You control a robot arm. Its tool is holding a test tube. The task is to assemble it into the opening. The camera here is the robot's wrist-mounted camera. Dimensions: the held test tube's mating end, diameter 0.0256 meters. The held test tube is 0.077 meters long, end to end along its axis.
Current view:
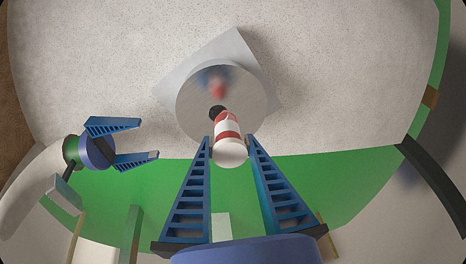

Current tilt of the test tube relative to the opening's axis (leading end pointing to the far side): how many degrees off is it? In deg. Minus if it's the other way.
-1
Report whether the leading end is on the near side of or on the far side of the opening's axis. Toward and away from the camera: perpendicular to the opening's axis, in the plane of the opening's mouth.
Near side
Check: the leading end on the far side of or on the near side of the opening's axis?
Near side
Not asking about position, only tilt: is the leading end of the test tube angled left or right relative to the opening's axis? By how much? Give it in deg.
Right, 2°
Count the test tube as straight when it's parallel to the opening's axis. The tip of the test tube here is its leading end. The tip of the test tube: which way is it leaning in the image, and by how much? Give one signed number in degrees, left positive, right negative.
-2°
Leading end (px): (224, 112)
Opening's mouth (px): (218, 114)
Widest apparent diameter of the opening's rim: 19 px
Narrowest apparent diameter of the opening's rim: 17 px
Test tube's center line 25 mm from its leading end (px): (226, 123)
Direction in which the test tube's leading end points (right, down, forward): [-0.10, -0.58, 0.81]
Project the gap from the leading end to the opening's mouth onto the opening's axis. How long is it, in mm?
Hard to tell from this far: about 11 to 35 mm. A closer look would settle it.
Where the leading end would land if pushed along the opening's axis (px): (223, 104)
